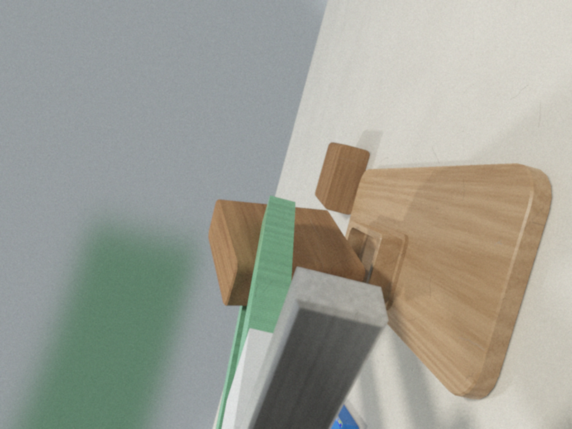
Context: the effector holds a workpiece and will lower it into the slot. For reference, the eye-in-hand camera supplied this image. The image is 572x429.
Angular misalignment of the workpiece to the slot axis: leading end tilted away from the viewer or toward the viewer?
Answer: Away

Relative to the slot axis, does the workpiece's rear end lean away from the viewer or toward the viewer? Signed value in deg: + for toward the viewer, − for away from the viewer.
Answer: +16

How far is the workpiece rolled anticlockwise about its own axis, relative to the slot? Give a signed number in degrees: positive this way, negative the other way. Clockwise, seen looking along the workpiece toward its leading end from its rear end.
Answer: -26

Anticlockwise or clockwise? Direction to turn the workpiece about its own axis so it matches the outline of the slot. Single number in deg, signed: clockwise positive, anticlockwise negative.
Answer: -26

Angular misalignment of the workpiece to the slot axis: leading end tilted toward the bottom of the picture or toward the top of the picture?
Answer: Up

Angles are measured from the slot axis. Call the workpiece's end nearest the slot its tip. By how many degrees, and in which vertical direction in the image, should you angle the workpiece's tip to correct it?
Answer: 9° down

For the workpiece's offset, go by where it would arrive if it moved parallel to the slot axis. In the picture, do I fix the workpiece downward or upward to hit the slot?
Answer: Fix it upward in the picture.

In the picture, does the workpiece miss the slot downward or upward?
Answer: It misses downward in the picture.

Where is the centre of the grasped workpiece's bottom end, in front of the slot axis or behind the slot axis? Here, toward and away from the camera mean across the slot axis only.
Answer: In front

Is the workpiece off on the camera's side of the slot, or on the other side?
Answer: the camera's side
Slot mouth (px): (356, 255)
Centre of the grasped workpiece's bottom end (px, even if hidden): (337, 255)
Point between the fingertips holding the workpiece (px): (268, 245)
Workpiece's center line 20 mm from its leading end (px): (289, 252)
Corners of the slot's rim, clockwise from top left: (351, 226), (378, 239), (363, 292), (339, 267)
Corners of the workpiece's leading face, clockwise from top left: (326, 208), (366, 271), (349, 307), (313, 242)
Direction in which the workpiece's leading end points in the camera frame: [0.92, 0.08, 0.38]
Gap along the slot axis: 10.6 mm
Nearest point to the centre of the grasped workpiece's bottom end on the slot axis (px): (331, 249)
